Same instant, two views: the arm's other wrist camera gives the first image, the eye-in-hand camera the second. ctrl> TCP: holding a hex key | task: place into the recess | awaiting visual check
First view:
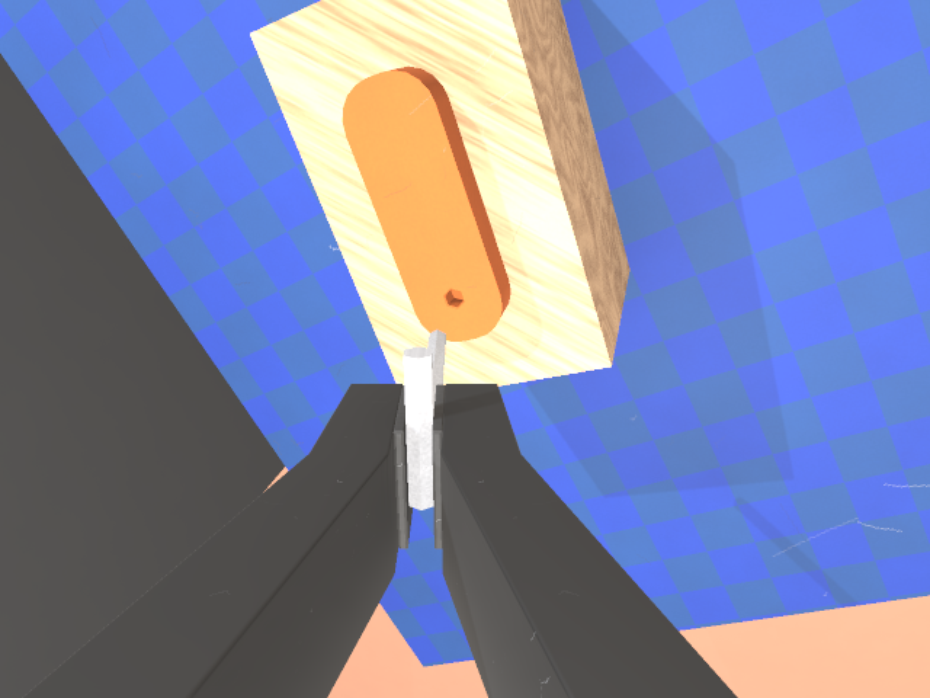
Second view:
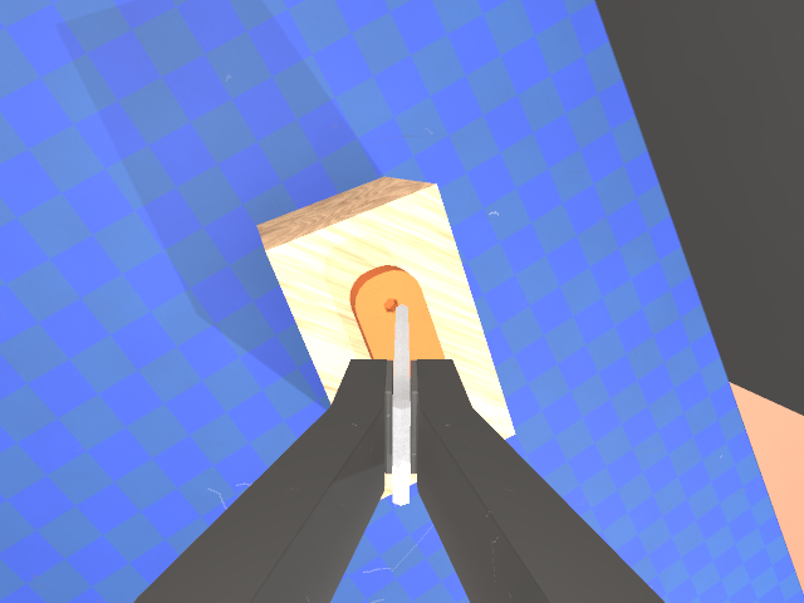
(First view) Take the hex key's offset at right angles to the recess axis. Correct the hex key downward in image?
No
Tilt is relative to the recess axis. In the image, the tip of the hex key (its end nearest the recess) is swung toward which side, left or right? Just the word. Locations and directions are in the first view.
left
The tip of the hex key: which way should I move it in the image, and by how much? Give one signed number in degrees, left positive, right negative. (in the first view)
-15.8°
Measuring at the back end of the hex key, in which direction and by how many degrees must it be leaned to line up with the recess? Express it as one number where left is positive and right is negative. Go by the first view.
+15.8°
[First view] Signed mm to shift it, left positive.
1 mm
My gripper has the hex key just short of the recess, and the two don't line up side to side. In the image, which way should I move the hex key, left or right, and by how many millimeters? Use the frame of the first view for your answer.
Left, 1 mm
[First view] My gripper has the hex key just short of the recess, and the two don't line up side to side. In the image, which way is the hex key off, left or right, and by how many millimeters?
Right, 1 mm
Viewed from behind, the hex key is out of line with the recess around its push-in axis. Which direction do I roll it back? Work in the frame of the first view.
Counterclockwise
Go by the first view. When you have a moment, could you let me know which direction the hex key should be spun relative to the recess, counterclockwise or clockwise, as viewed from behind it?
Counterclockwise
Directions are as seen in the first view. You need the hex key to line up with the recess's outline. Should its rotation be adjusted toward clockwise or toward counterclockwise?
It should be adjusted toward counterclockwise.
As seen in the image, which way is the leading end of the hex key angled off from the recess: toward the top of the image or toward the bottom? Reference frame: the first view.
bottom
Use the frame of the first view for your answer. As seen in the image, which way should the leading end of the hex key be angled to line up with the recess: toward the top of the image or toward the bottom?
top
